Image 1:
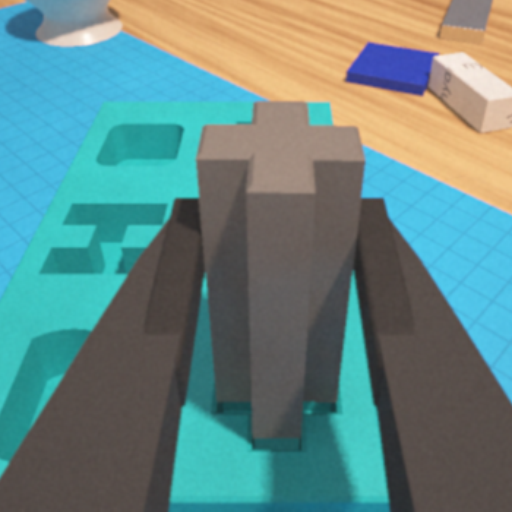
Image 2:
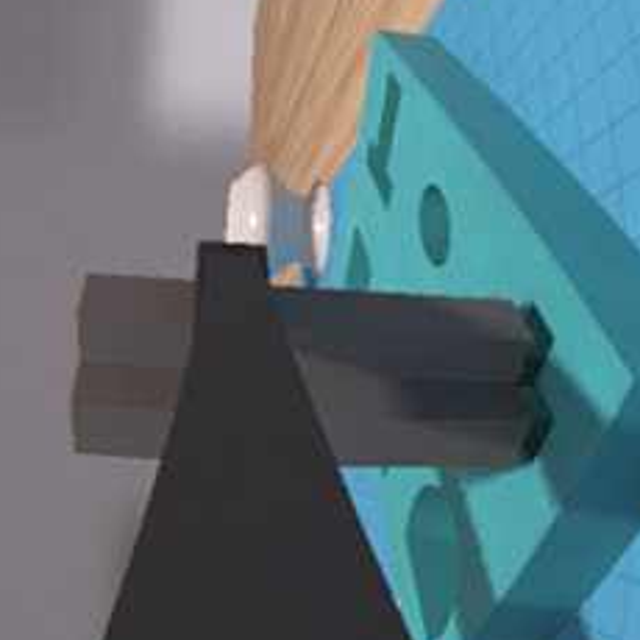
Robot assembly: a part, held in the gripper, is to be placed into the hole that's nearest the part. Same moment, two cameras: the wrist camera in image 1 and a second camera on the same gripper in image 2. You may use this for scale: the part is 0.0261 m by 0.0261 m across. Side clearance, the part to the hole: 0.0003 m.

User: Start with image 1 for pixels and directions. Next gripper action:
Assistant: It's lined up and straight, so slide it straight in.
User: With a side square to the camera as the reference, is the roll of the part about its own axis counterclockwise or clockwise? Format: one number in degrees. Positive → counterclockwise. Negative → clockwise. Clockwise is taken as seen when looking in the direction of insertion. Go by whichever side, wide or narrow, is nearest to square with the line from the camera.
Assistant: 1
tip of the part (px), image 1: (276, 383)
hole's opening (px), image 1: (276, 388)
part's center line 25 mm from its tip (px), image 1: (278, 308)
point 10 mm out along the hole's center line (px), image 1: (276, 361)
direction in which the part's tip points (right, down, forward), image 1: [-0.01, 0.82, 0.57]
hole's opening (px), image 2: (511, 384)
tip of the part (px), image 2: (500, 384)
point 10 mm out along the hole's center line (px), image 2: (454, 384)
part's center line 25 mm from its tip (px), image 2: (350, 380)
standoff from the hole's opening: 2.0 mm
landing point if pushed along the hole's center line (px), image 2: (511, 384)
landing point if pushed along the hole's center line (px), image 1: (277, 389)
